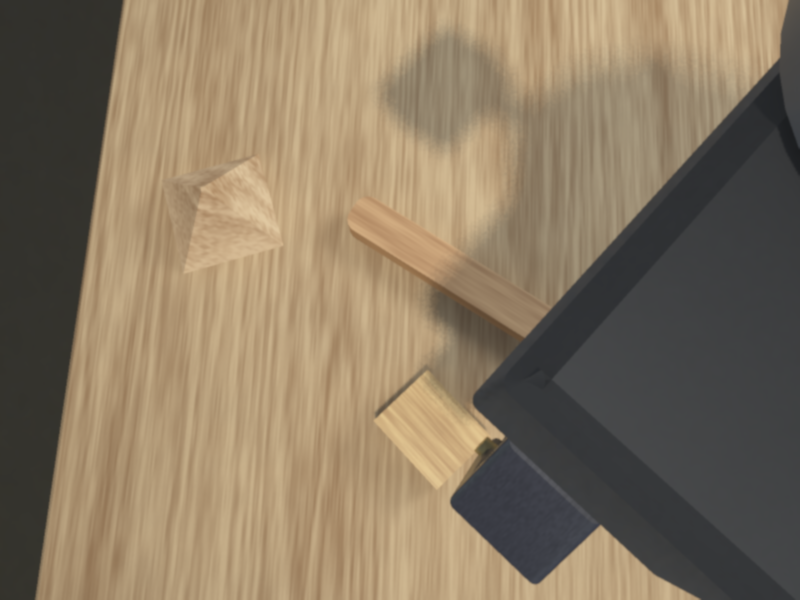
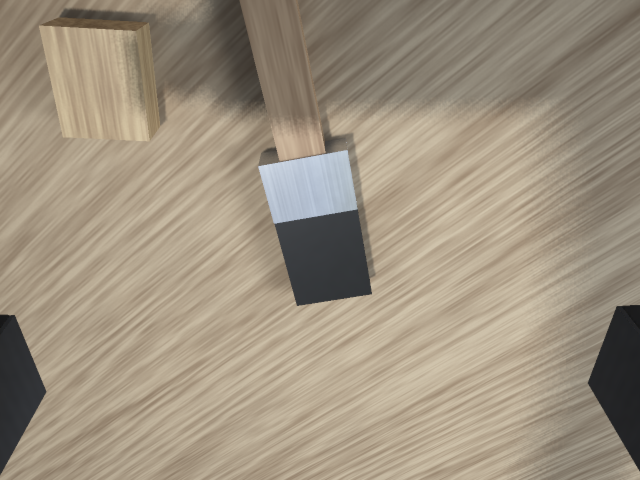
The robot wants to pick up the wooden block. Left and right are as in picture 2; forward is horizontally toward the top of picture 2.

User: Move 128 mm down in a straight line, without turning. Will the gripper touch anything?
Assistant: Yes.
